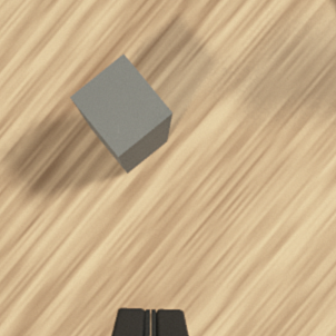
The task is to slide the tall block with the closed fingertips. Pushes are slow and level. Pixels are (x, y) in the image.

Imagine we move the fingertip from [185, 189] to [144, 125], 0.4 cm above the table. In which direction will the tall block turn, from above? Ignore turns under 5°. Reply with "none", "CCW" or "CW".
CCW
